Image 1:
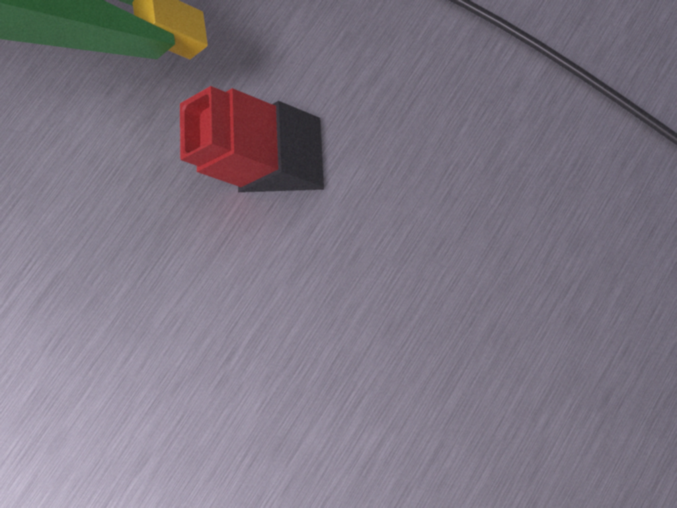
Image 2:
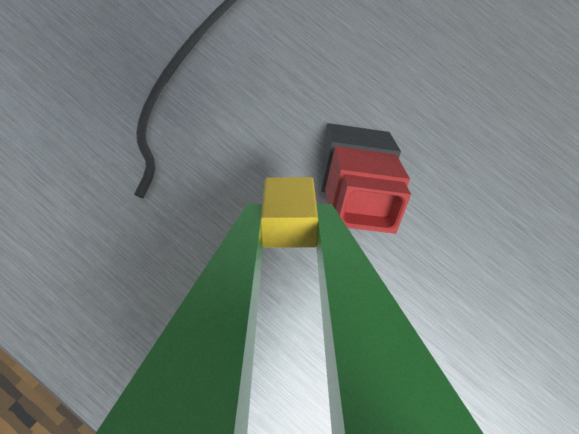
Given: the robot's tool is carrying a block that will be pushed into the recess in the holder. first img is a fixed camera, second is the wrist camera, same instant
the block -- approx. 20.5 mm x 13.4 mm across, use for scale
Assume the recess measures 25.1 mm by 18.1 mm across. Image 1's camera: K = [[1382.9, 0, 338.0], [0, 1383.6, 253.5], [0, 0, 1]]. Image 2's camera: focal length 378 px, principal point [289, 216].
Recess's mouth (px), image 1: [195, 123]
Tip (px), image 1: [196, 35]
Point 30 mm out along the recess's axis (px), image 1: [143, 103]
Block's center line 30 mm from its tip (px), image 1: [145, 13]
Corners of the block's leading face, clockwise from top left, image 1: [184, 25], [203, 10], [208, 46], [189, 60]
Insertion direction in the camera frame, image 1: [0.70, 0.23, 0.68]
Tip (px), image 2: [289, 190]
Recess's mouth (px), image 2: [372, 210]
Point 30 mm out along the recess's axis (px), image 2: [386, 251]
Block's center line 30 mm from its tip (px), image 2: [289, 231]
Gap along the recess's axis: 6 mm
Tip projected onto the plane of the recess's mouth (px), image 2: [289, 184]
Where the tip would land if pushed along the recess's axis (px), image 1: [205, 39]

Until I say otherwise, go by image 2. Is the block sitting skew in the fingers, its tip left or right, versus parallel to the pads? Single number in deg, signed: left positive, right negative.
0.2

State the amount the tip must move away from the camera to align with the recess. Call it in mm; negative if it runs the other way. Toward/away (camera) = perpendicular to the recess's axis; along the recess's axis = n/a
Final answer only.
22

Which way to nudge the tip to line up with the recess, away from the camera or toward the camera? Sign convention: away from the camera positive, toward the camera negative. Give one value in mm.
22

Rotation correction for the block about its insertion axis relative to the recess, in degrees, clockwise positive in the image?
+8.4

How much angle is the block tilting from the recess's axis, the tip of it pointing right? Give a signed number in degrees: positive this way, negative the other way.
-0.3

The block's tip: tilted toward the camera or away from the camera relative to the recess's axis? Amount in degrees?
Away, 0.7°

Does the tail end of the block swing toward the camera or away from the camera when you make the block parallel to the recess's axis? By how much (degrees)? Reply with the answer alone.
Away, 0.7°
